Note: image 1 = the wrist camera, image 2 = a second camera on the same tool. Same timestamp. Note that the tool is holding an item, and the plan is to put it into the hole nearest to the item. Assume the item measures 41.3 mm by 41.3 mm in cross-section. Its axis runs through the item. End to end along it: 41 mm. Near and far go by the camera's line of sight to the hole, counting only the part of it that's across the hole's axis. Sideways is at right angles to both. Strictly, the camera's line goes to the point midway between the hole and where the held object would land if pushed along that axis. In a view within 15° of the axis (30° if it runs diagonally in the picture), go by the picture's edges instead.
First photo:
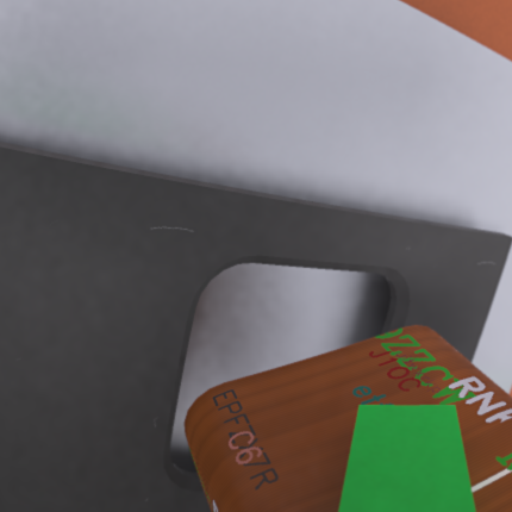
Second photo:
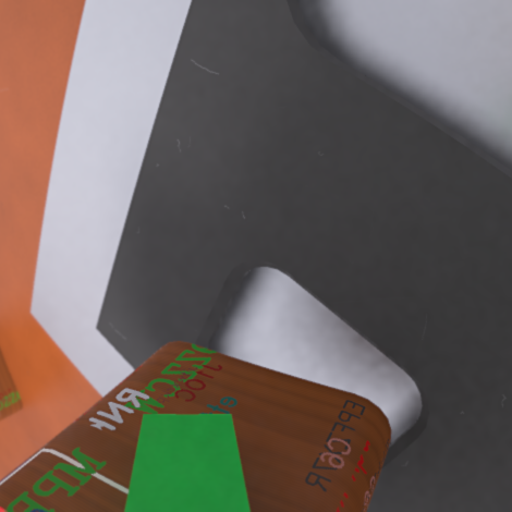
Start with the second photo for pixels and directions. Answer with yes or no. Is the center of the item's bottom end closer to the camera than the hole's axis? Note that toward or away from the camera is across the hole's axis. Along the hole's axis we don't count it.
Yes
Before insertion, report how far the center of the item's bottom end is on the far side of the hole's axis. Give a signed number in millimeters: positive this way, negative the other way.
-3.0
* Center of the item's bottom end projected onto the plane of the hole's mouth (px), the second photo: x=312, y=404
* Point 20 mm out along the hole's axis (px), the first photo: x=362, y=442
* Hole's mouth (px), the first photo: x=295, y=382
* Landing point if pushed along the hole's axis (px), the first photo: x=270, y=396
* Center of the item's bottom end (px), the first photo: x=329, y=454
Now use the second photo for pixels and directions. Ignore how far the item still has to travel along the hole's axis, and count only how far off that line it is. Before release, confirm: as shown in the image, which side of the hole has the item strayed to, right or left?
Right
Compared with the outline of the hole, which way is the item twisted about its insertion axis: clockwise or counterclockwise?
It's twisted counterclockwise.
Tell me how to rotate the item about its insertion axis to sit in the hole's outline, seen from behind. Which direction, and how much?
Clockwise, 23 degrees
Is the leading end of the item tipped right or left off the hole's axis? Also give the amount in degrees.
Left, 9 deg
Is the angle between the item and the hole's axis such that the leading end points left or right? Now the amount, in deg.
Left, 9 deg
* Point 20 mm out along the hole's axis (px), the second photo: x=228, y=453
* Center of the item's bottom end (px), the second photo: x=258, y=459
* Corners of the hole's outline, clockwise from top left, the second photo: x=249, y=252, x=436, y=406, x=318, y=508, x=183, y=383
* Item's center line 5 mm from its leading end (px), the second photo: x=245, y=478
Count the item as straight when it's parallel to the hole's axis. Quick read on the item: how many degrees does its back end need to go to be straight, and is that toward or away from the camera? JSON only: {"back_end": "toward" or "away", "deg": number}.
{"back_end": "away", "deg": 5}
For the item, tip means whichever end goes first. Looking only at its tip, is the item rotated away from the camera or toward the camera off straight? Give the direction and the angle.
Away from the camera, 5°
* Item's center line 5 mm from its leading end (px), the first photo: x=343, y=475
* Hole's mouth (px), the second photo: x=289, y=396
